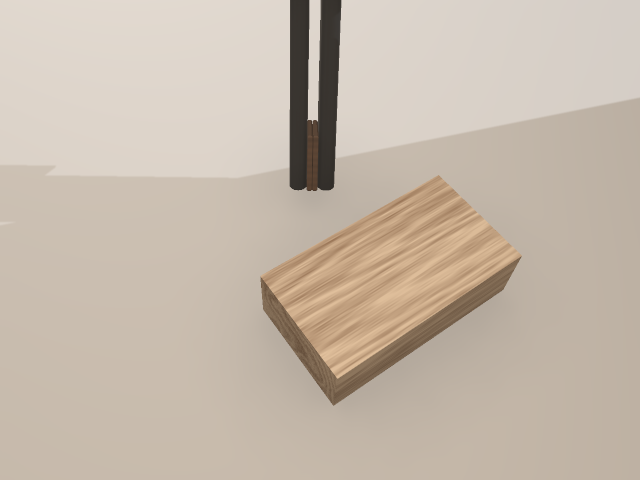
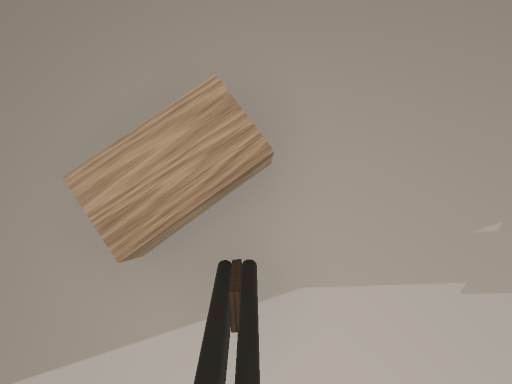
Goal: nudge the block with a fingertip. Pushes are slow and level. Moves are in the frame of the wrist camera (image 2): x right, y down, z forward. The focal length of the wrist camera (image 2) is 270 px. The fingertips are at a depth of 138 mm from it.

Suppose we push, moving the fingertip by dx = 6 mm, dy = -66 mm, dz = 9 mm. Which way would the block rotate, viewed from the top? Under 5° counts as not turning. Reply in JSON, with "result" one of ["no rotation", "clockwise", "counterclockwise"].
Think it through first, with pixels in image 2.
The push goes from (238, 276) to (250, 149).
In image 2, it goes mostly up.
The center of mass is at (176, 170).
The push's line passes right of the center of mass.
Pushing up, right of the center of mass, turns it counterclockwise.
Answer: {"result": "counterclockwise"}

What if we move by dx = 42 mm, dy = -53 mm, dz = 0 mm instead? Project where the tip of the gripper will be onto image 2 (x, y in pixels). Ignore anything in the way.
(320, 172)

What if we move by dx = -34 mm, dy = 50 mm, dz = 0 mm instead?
(172, 375)
